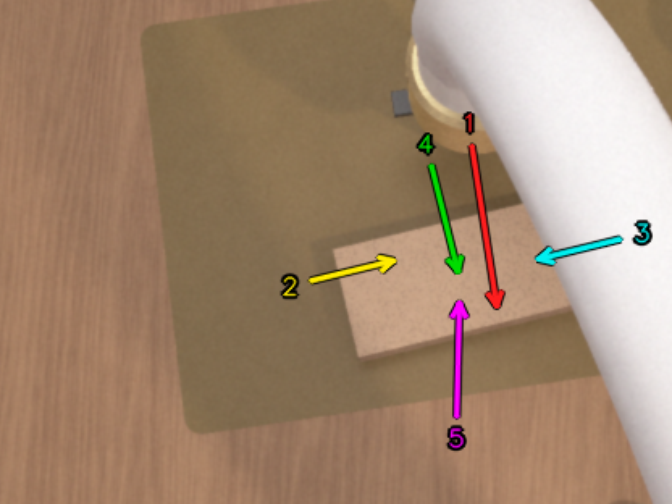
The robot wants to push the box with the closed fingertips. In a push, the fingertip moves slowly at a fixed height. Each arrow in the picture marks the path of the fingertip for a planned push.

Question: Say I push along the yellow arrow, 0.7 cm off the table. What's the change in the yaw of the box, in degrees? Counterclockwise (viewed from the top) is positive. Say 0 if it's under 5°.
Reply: -10
